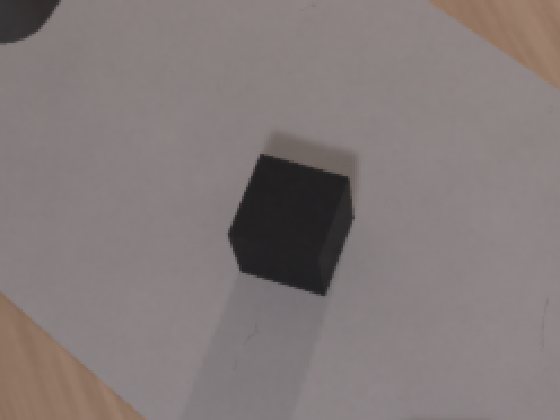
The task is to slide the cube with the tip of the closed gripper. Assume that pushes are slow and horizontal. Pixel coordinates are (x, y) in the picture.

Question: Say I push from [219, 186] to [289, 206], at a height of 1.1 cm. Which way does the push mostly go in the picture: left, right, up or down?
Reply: right

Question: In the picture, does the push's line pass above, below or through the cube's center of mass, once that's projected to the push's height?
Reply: Above it

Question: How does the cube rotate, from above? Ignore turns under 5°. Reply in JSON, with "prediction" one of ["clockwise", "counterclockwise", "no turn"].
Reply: {"prediction": "clockwise"}
